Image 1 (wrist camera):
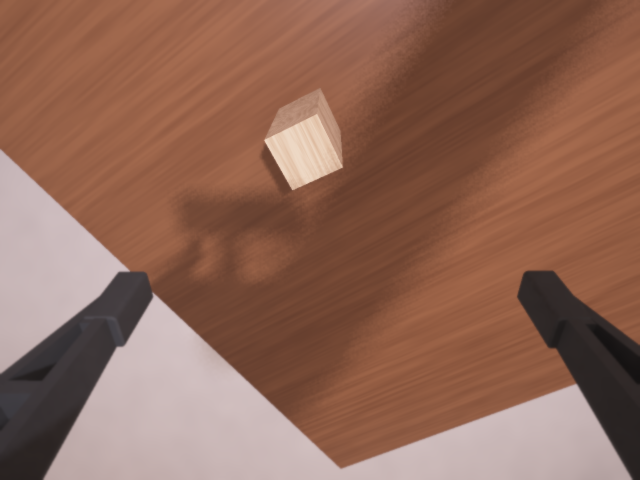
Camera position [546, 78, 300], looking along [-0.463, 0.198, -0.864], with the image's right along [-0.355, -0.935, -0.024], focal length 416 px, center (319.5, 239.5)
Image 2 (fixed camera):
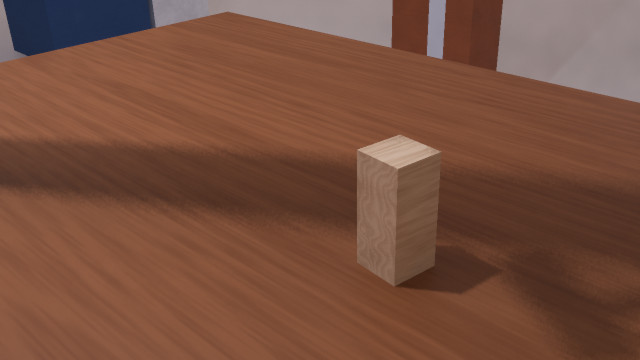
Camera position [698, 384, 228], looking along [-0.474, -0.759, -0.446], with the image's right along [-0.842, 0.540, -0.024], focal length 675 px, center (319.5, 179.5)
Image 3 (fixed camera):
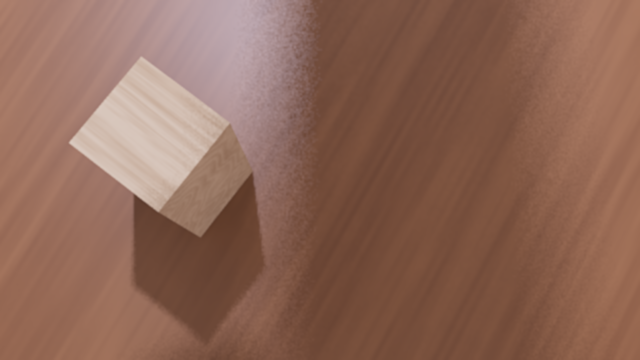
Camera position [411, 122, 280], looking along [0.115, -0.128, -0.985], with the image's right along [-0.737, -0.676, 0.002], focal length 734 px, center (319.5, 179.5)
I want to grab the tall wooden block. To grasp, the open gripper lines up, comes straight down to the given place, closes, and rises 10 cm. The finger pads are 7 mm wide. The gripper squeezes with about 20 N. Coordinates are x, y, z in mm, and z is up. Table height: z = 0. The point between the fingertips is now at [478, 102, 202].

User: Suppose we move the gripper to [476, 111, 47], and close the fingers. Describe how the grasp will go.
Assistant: It's held firmly, and lifts cleanly.

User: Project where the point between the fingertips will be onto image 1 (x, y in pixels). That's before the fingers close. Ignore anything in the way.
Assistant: [320, 141]

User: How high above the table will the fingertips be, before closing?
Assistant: 47 mm

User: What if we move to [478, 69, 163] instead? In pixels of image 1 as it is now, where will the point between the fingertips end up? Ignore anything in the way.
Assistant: [420, 194]

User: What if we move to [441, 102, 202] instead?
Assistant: [370, 369]

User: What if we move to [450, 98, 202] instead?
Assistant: [375, 347]

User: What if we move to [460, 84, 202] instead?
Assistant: [410, 314]

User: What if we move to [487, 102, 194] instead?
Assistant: [322, 246]

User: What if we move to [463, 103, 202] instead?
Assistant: [346, 323]

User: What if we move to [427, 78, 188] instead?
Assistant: [442, 350]

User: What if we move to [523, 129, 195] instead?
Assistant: [180, 168]
